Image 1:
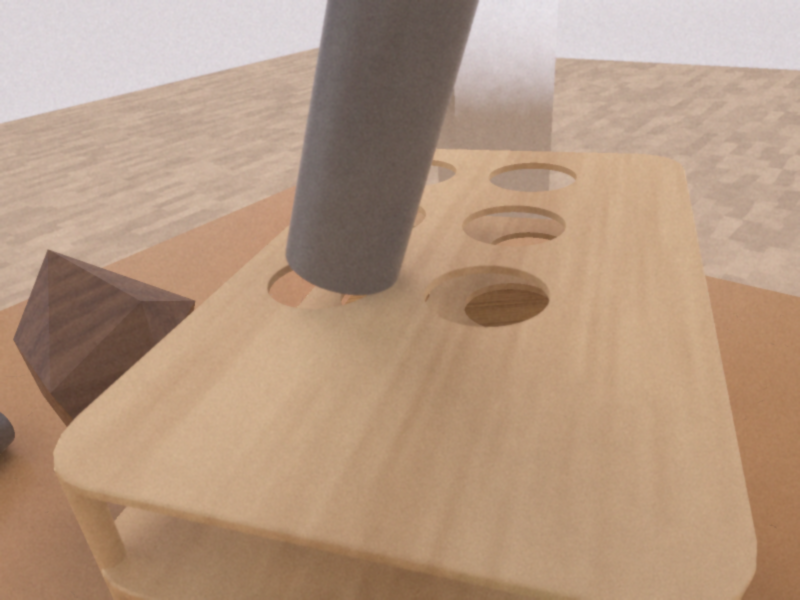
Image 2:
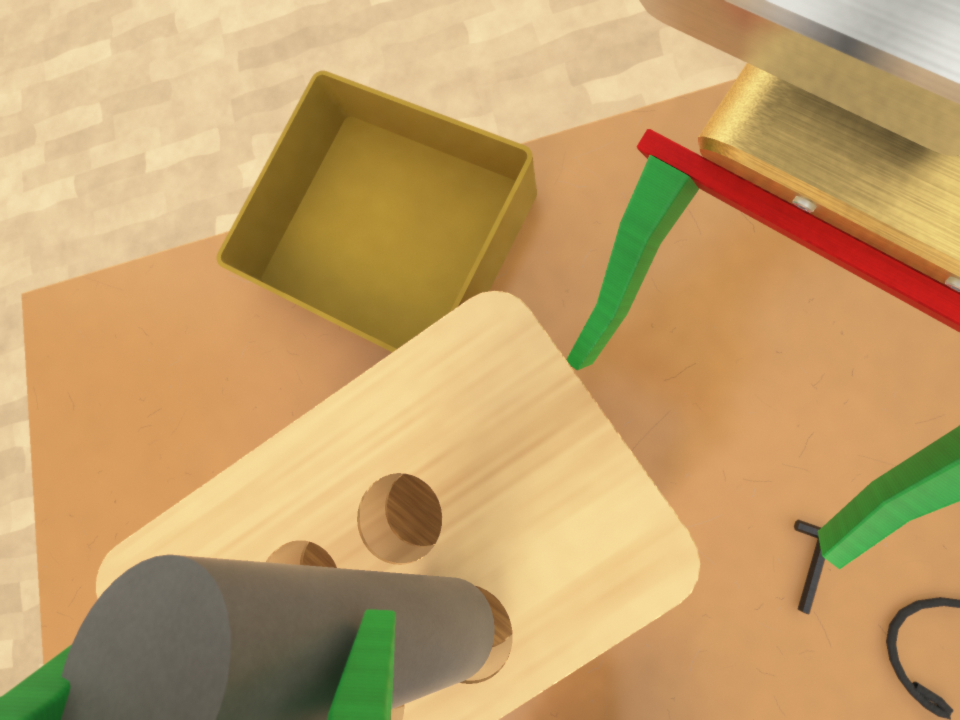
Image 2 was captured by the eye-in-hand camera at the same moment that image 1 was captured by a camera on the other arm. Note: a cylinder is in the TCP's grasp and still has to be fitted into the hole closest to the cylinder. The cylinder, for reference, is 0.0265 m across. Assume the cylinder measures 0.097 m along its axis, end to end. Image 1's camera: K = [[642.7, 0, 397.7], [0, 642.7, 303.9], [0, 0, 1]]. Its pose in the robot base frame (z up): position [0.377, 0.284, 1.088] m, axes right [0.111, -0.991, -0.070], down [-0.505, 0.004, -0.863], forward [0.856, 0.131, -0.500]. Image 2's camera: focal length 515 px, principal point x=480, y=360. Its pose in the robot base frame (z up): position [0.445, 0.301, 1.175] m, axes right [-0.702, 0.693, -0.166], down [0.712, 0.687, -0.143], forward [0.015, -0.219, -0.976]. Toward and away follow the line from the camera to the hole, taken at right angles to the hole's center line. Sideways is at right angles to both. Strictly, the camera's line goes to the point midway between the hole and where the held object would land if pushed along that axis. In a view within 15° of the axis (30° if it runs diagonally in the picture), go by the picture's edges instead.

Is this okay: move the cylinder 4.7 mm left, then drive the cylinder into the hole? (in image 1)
No. Tilt the cylinder's rear end 17 deg left and 8 deg away from the camera, pivoting on its tip. Then make that move, and push it straight in.
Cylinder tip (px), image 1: x=343, y=260
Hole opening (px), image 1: x=325, y=279
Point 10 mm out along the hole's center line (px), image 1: x=319, y=240
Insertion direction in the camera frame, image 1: [0.07, 0.86, 0.50]
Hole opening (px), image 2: x=466, y=633
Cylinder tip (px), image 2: x=449, y=628
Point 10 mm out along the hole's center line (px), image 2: x=459, y=647
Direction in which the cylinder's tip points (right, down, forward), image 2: [0.33, 0.39, 0.86]
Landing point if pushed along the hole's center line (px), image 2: x=453, y=622
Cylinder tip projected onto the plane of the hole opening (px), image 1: x=345, y=277
